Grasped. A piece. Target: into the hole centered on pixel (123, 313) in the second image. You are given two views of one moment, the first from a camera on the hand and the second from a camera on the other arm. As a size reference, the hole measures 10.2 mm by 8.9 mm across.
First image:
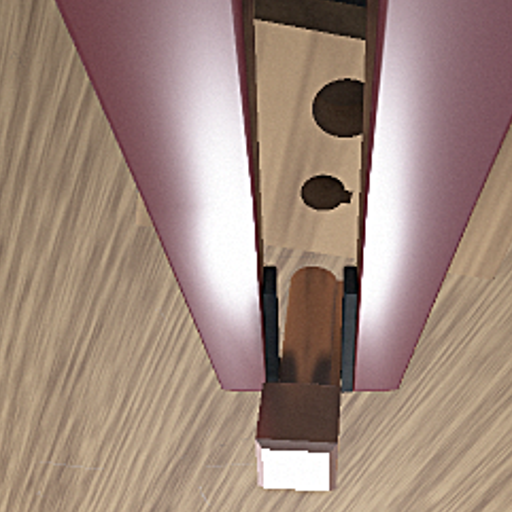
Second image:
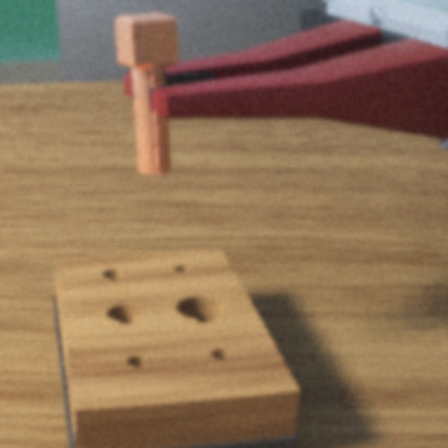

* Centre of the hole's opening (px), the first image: [323, 193]
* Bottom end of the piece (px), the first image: [314, 283]
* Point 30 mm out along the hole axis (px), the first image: [324, 299]
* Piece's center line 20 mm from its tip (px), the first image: [305, 376]
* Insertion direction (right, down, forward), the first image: [0.00, -0.73, 0.68]
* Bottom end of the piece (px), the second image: [154, 169]
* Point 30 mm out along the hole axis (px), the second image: [121, 201]
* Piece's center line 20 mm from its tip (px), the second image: [150, 87]
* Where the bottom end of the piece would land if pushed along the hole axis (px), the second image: [155, 303]
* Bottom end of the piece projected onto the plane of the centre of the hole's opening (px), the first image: [313, 153]

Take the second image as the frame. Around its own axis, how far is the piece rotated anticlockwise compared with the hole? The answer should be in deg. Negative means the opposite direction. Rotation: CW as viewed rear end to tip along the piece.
11.6

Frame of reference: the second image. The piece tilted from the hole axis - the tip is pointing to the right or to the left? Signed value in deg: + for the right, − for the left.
1.6

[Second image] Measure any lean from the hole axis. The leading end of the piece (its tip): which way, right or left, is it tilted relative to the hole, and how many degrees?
Right, 1.6°

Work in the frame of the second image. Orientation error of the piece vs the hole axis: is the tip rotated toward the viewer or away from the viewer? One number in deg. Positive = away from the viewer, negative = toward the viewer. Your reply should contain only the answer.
-3.5

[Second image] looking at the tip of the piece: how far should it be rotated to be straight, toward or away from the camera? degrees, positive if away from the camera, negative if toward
+3.5°

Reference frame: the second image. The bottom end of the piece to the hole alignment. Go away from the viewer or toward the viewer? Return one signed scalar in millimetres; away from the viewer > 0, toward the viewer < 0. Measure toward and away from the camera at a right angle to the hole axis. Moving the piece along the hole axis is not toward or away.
-5

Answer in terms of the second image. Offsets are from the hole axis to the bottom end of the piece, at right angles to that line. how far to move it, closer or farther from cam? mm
closer, 5 mm

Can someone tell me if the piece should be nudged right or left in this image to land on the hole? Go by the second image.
It should be nudged left.

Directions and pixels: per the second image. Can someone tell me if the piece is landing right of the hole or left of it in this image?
It's landing right of it.
